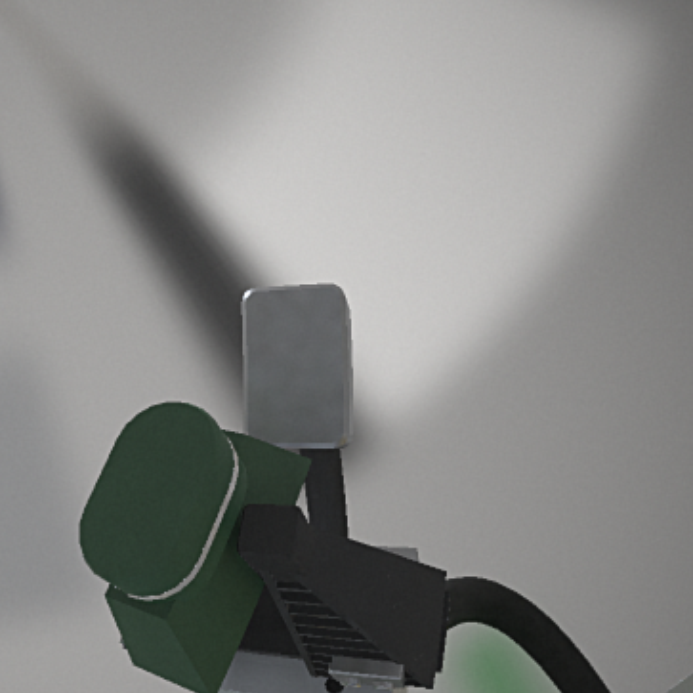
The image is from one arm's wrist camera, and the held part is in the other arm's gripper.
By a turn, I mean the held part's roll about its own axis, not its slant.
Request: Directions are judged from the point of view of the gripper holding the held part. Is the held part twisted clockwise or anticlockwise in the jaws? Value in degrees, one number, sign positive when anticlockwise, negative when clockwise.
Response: 12.6
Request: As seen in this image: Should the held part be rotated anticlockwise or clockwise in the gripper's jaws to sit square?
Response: Anticlockwise
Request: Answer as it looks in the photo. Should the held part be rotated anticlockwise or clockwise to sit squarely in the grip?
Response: Anticlockwise
